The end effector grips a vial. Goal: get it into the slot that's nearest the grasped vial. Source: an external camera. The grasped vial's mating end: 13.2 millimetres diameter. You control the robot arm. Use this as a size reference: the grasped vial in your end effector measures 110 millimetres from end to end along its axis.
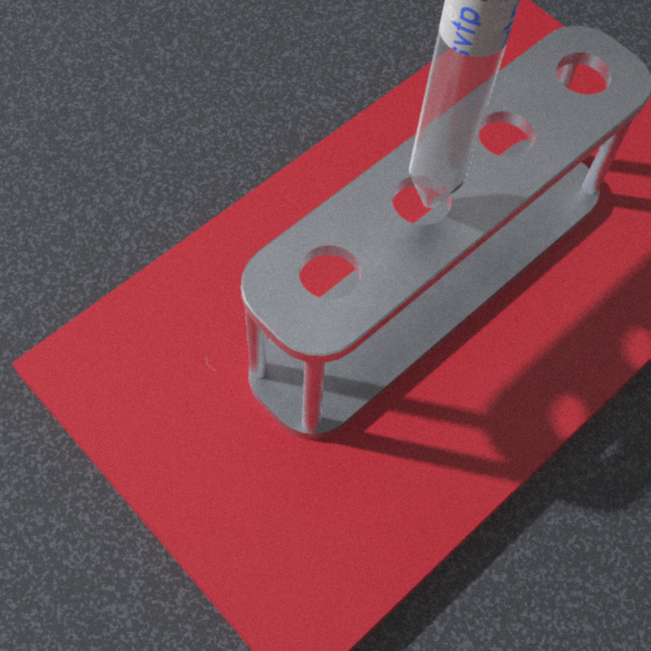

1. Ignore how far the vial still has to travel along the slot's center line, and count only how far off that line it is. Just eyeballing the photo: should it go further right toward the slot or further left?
It should go further left.

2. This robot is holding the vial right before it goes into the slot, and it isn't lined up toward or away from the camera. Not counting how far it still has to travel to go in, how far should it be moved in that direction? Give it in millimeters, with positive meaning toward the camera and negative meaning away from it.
-1.0 mm

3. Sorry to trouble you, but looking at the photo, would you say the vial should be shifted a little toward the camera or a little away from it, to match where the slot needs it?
away

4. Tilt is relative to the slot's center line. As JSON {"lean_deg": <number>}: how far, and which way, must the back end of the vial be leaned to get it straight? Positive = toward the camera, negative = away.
{"lean_deg": 2}

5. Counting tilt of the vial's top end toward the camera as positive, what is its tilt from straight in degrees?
-2°
